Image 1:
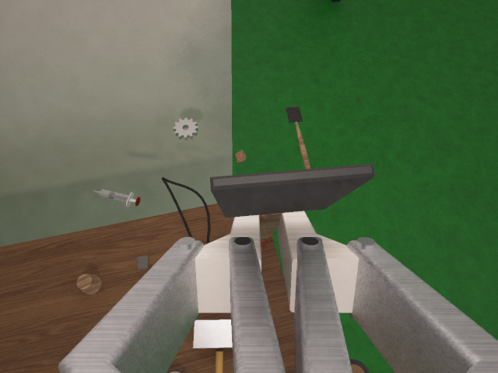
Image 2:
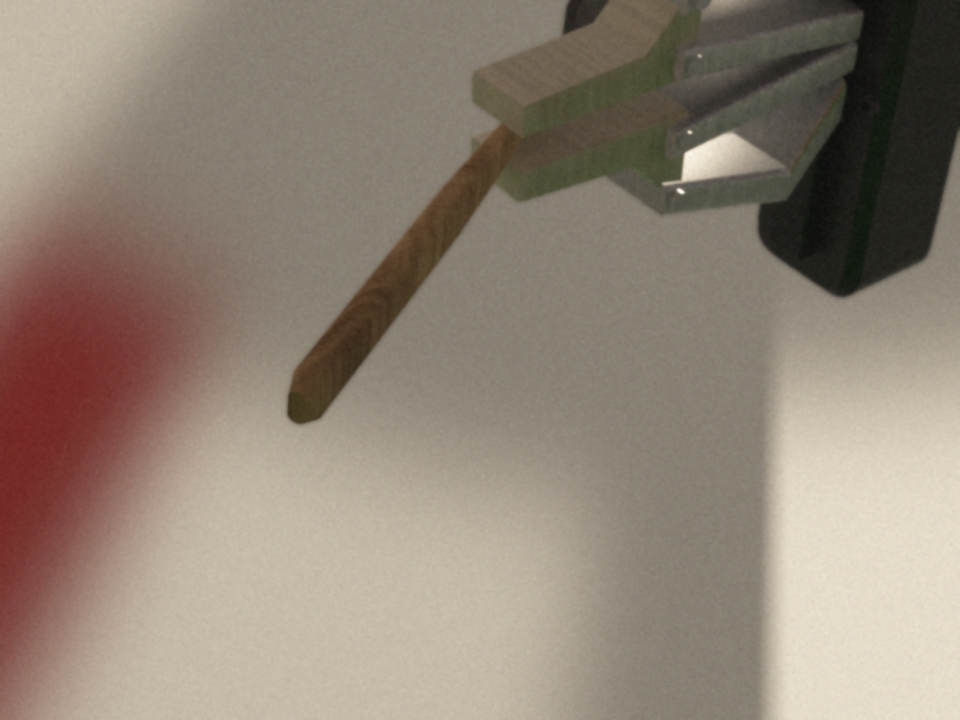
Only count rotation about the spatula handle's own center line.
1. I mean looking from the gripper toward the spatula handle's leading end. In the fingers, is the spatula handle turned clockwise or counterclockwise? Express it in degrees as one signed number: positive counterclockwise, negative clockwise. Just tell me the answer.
5
